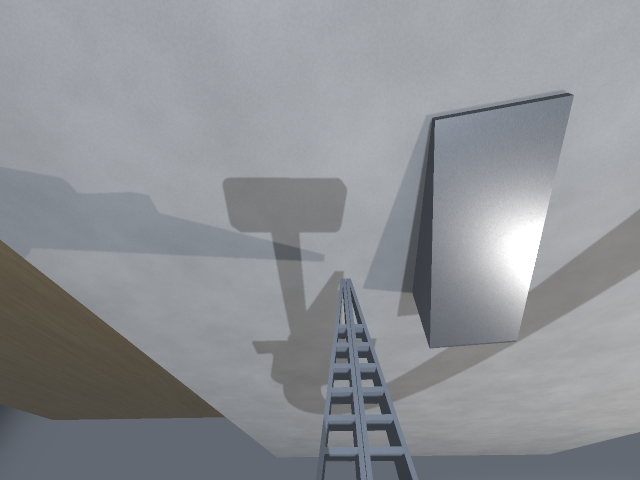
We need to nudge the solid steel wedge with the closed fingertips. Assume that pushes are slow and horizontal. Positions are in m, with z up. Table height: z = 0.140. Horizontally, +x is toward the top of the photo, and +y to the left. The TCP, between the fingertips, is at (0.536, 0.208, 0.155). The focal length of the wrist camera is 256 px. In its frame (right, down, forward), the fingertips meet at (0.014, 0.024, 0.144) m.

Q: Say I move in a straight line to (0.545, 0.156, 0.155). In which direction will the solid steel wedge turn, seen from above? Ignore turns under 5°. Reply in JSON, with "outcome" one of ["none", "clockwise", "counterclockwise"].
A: {"outcome": "none"}
